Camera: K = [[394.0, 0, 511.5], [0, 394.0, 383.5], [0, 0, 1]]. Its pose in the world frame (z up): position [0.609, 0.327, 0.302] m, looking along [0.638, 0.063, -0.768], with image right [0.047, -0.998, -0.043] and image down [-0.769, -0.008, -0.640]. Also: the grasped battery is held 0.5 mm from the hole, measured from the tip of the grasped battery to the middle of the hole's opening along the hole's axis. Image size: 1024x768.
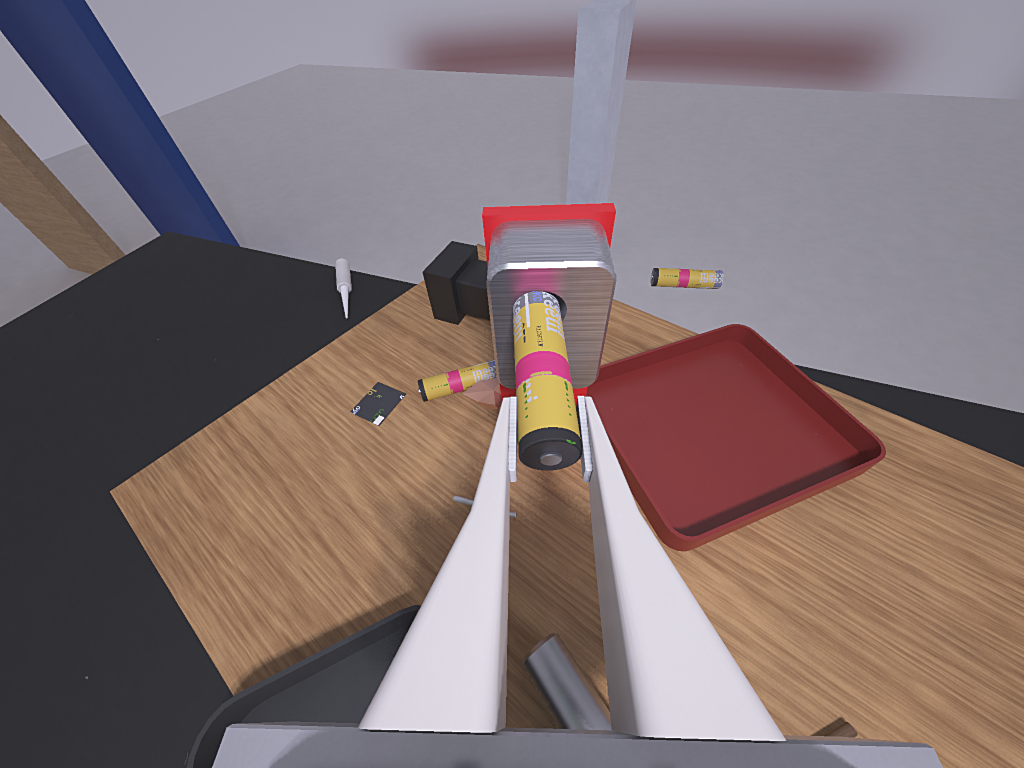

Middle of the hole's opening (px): (542, 311)
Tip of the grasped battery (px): (536, 309)
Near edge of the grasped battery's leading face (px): (535, 290)
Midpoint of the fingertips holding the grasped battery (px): (546, 402)
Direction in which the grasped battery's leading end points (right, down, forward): [-0.03, -0.77, 0.64]
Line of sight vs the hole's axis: 40°
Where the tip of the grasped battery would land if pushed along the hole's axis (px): (536, 308)
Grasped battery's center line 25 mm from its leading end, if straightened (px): (537, 355)
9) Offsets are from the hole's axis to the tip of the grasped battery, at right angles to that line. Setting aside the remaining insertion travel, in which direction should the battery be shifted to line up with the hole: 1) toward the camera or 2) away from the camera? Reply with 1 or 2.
2
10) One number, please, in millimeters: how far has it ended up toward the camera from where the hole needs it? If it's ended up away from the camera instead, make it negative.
+1.4 mm
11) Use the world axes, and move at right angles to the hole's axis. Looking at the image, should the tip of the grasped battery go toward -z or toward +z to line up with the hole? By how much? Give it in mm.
1.3 mm -z
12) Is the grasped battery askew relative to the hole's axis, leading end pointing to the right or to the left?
Left
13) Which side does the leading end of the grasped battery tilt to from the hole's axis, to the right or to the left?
Left
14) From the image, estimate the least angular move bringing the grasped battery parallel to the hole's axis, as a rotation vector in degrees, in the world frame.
[0, 0, -3]
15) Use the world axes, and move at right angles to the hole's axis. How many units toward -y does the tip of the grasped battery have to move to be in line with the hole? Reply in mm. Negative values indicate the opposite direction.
2.5
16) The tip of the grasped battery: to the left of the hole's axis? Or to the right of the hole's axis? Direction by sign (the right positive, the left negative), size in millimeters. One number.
-2.5
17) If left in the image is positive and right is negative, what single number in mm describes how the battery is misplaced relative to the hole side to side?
+2.5 mm
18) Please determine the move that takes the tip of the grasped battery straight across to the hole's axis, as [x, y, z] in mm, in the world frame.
[0.1, -2.5, -1.3]
